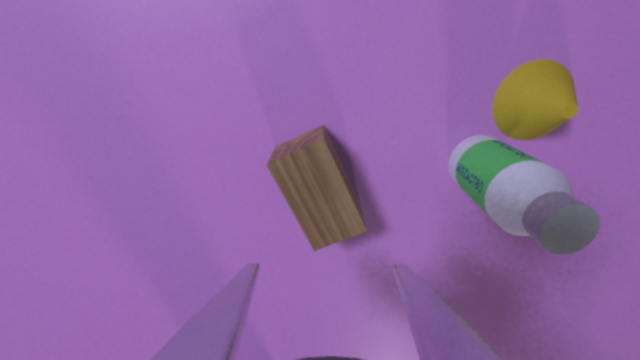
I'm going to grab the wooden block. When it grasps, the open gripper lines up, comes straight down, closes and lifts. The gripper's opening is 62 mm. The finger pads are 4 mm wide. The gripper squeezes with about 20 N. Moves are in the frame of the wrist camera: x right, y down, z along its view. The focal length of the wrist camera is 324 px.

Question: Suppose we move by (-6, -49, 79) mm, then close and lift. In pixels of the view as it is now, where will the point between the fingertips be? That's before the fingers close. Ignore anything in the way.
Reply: (315, 168)

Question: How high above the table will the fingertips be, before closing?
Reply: 24 mm

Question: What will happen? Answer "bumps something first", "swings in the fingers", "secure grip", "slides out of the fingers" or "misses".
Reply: secure grip
